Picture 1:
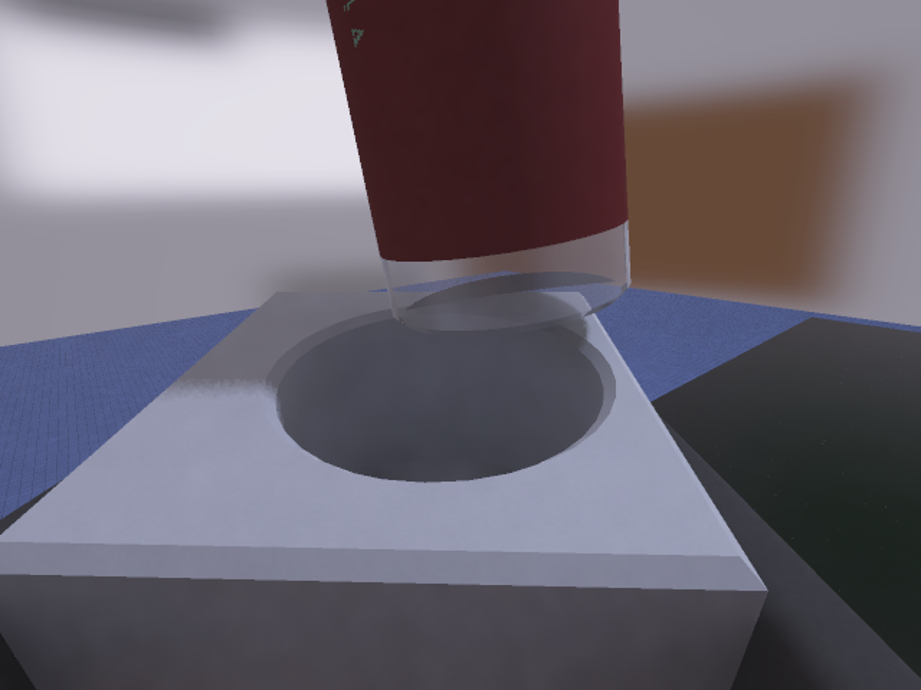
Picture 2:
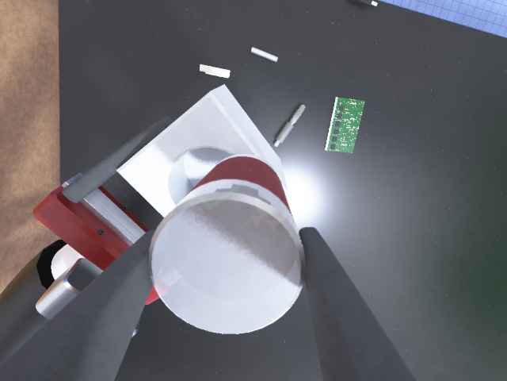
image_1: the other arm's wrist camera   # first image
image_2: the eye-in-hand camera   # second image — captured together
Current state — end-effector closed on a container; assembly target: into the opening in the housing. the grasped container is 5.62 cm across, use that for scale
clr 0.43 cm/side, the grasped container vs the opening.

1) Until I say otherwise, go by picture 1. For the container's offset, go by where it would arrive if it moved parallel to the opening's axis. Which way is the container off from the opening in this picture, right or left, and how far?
Right, 15 mm
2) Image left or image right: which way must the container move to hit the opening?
Image left
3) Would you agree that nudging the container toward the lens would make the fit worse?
No
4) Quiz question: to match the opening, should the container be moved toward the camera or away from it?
Toward it
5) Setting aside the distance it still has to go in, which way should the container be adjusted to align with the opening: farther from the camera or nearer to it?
Nearer
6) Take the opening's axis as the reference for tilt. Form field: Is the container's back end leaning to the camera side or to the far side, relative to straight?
The back end leans 6° to the far side.
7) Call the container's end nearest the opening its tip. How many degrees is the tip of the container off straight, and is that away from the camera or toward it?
6°, toward the camera
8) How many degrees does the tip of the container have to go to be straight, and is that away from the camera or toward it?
6°, away from the camera
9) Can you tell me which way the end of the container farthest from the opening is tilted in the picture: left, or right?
Left
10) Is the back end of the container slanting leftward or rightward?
It slants leftward.
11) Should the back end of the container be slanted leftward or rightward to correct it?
It should be slanted rightward.
